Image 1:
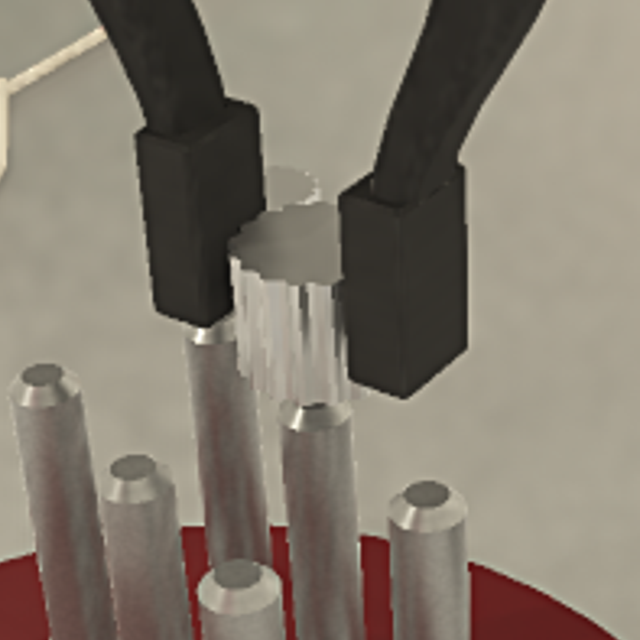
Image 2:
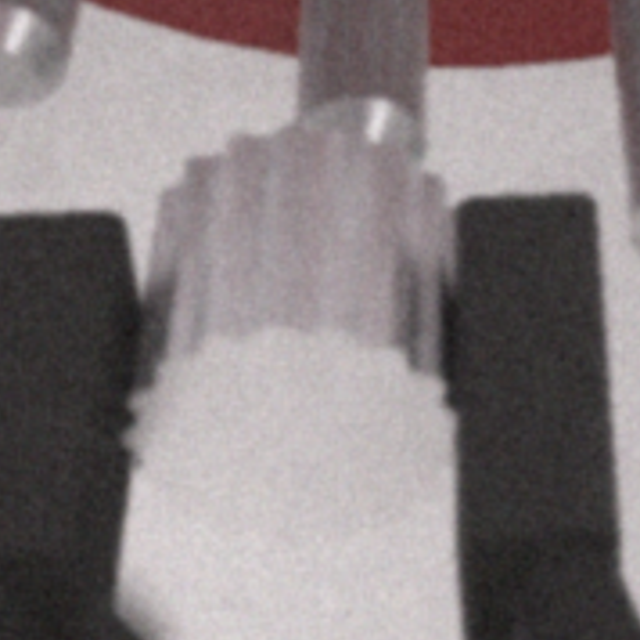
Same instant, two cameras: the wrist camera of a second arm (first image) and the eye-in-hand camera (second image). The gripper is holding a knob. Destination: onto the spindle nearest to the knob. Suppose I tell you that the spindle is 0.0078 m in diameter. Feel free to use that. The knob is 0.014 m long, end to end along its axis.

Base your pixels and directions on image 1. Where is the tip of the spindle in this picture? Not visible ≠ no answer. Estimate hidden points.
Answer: [313, 397]
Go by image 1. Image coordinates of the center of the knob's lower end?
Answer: [322, 360]
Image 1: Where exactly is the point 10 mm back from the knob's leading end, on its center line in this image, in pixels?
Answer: [317, 274]
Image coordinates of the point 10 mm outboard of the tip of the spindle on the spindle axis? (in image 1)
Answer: [307, 315]
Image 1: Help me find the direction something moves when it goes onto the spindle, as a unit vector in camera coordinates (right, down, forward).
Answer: [0.03, 0.82, 0.58]
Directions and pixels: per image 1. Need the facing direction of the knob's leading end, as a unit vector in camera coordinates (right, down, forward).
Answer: [0.03, 0.81, 0.58]
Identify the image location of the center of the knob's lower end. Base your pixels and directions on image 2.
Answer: [309, 235]
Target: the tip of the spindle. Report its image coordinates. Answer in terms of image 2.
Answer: [359, 167]
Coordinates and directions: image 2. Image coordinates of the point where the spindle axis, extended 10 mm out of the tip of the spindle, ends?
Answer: [353, 302]
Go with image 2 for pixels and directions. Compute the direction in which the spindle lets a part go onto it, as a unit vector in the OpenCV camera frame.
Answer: [-0.03, -0.59, 0.80]
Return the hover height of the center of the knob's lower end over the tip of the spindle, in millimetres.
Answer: 6.1
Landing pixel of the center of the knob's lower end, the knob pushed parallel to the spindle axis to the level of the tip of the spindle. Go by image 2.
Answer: [314, 154]
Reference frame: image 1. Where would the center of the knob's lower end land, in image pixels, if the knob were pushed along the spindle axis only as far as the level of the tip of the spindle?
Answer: [325, 410]
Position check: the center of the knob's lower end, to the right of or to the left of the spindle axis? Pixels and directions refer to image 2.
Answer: left
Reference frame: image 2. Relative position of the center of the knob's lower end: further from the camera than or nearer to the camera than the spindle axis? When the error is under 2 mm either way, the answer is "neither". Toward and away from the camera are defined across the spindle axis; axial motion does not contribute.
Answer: neither
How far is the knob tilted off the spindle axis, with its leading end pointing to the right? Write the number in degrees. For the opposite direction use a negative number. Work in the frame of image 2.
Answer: +0.4
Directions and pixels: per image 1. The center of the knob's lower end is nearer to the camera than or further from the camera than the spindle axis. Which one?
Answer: nearer
